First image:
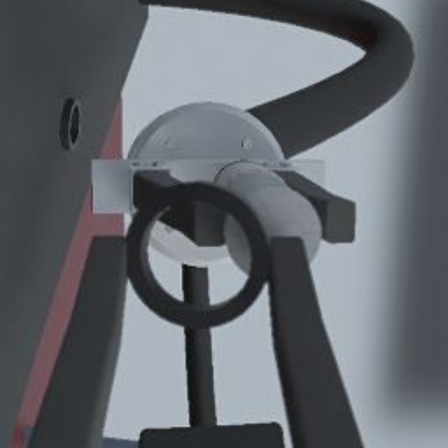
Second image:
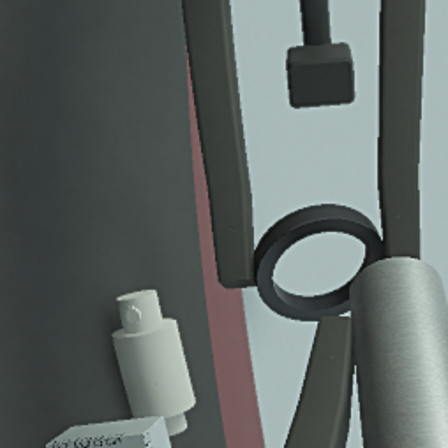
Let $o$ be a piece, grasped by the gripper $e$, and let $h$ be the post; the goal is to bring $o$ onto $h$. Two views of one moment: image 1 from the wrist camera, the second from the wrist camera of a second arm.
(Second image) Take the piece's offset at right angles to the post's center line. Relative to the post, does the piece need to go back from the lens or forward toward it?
Back from the lens, 3.7 mm.

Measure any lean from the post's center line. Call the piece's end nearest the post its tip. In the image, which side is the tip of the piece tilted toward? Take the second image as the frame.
Right

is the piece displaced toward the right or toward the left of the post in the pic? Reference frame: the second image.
toward the left
